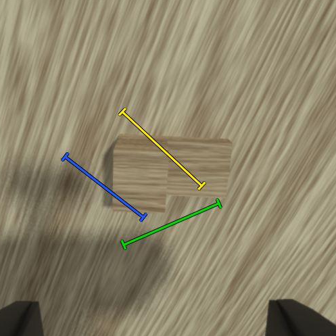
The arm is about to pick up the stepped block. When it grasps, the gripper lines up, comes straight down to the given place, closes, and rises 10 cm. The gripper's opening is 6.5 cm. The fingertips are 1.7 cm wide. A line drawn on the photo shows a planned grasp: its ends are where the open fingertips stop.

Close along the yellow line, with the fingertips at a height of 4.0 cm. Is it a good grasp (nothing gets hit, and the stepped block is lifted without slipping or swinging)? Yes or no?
No
